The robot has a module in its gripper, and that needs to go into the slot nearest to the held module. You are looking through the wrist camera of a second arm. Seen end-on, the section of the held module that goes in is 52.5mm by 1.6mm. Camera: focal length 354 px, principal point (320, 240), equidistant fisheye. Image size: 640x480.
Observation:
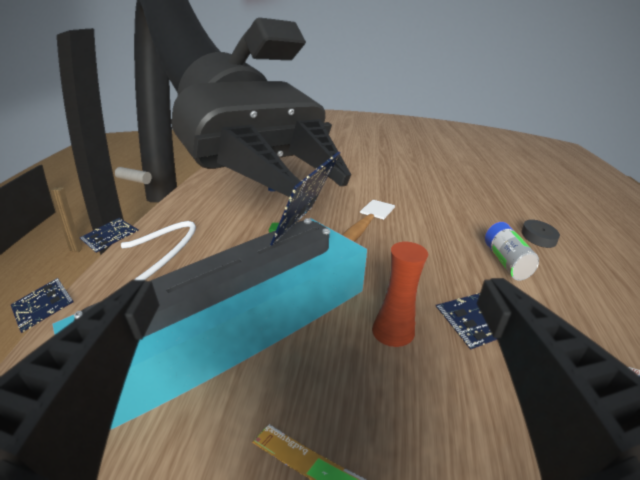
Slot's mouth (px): (289, 239)
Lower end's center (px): (292, 225)
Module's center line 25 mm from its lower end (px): (302, 203)
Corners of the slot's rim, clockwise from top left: (256, 251), (315, 227), (318, 229), (259, 253)
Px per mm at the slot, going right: 1.4
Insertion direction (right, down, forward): [-0.02, 0.86, 0.52]
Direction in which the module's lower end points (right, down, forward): [-0.34, 0.56, 0.75]
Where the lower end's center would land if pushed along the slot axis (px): (292, 235)
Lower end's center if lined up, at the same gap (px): (289, 229)
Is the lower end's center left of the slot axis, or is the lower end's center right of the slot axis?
Right
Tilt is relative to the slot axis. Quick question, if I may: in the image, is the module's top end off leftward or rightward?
It is off 17° rightward.
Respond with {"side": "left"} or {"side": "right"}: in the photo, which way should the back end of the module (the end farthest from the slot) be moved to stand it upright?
{"side": "left"}
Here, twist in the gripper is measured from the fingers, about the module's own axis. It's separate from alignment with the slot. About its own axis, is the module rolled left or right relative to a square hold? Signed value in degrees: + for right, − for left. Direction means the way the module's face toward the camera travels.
21
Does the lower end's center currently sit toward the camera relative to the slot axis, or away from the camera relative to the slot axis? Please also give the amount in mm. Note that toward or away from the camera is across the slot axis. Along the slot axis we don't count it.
6.6 mm away
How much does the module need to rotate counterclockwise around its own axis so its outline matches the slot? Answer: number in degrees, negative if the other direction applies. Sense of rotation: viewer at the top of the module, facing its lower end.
-19
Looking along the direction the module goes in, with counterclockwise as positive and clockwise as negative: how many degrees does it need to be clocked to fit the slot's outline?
-19°
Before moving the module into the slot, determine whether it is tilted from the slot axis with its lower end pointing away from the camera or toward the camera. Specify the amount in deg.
23° away
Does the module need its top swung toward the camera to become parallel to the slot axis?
No
